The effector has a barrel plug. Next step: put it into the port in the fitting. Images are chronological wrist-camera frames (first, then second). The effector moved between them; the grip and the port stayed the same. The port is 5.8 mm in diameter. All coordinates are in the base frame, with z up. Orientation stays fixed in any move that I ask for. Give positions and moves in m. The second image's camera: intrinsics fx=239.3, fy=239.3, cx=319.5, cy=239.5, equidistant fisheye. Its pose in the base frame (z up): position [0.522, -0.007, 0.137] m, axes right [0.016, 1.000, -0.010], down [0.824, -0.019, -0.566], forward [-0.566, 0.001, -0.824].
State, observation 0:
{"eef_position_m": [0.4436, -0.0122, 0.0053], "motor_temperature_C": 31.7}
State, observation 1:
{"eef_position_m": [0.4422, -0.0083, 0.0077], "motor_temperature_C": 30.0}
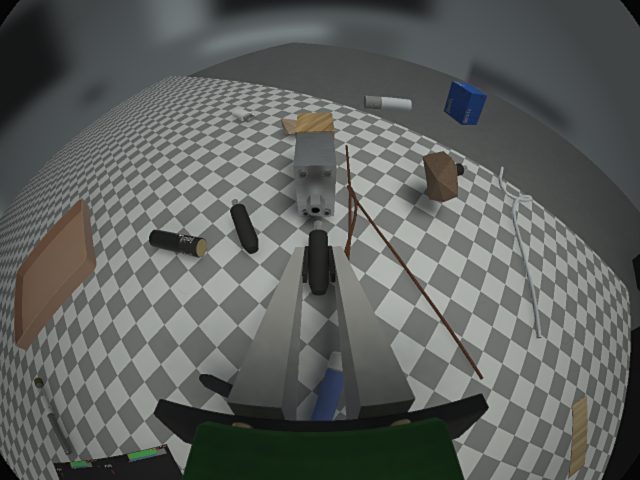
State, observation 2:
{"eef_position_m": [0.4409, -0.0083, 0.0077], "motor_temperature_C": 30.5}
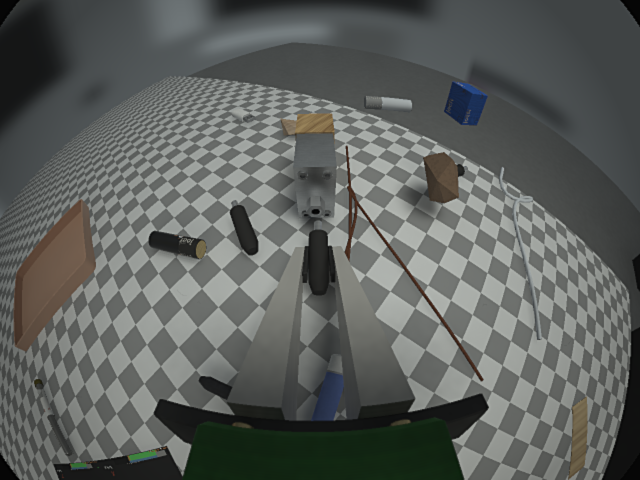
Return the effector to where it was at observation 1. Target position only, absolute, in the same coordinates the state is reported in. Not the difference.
[0.4422, -0.0083, 0.0077]
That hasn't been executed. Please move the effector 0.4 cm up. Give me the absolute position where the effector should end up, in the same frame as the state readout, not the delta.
[0.4409, -0.0083, 0.0117]
